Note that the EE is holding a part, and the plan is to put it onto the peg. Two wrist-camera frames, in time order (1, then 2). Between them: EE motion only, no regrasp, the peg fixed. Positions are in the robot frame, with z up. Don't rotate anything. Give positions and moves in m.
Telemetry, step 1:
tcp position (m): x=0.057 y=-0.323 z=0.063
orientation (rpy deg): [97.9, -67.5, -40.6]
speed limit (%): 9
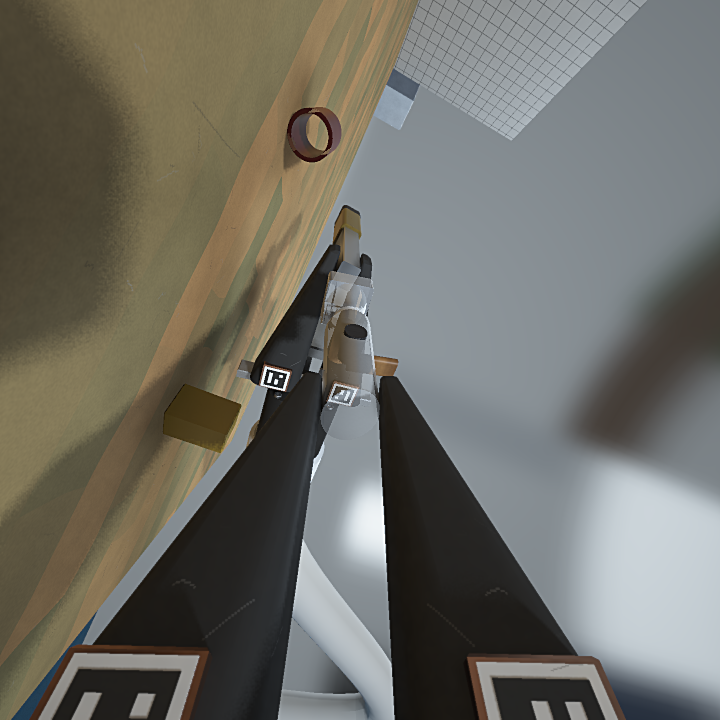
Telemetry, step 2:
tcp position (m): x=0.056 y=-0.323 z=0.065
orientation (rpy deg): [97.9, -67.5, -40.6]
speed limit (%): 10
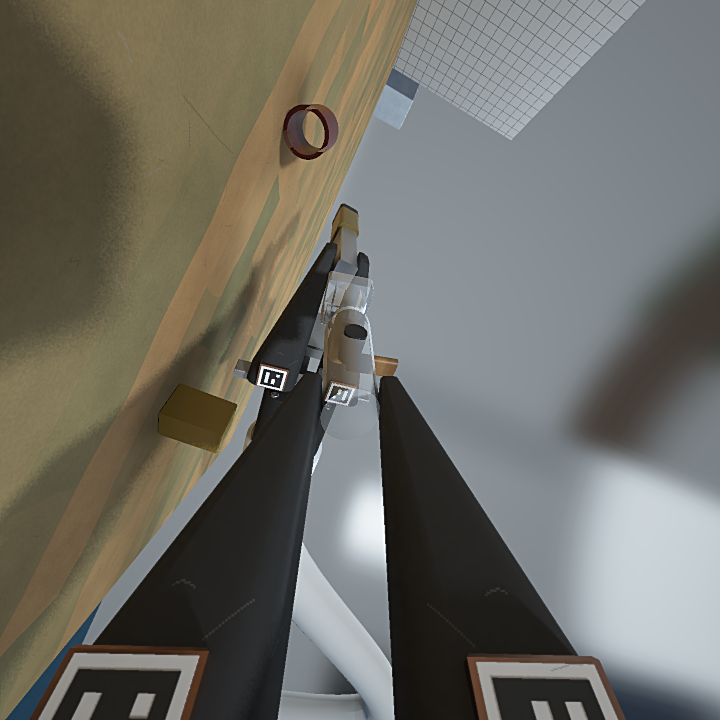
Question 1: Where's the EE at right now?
x=0.056 y=-0.323 z=0.065

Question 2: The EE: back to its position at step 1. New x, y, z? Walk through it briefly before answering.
Now at x=0.056 y=-0.323 z=0.065
Move by x=0.001 y=0.000 z=-0.002
x: 0.056 + 0.001 = 0.057
y: -0.323 + 0.000 = -0.323
z: 0.065 - 0.002 = 0.063
Answer: x=0.057 y=-0.323 z=0.063
